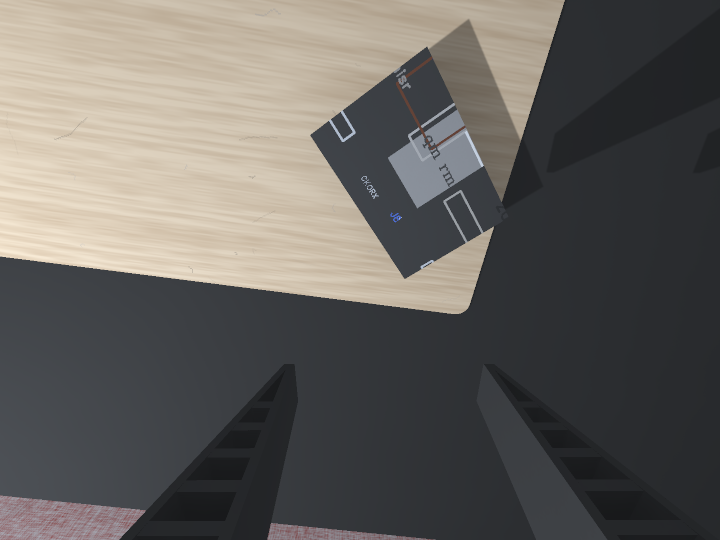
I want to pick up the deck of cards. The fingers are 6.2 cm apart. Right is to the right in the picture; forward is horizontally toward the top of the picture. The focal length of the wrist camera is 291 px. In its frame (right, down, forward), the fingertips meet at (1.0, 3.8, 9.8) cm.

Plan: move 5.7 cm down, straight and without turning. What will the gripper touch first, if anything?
Nothing

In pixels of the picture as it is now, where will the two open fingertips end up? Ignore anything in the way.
(318, 303) and (437, 303)

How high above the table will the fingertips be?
3.7 cm
